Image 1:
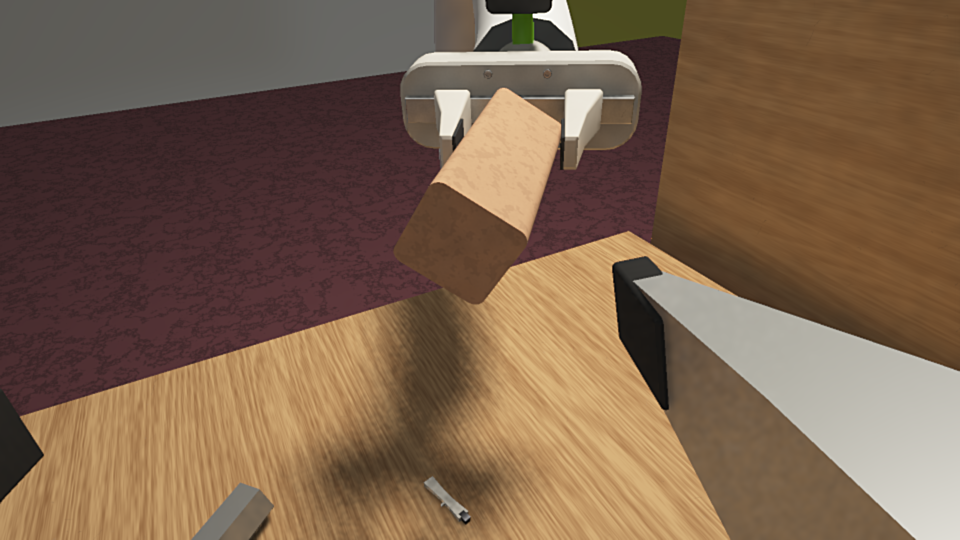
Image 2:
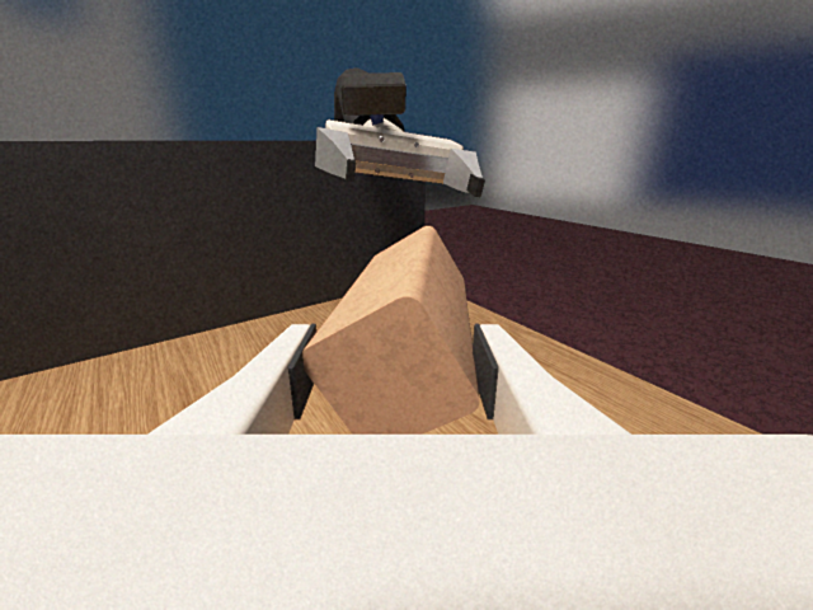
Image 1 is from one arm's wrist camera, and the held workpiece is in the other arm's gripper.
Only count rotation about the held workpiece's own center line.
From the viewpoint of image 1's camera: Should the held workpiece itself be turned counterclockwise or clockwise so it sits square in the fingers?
counterclockwise

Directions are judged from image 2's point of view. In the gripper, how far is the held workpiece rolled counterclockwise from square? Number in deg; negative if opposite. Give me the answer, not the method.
32

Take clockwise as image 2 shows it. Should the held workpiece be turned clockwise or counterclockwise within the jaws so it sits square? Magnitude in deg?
clockwise, 32°
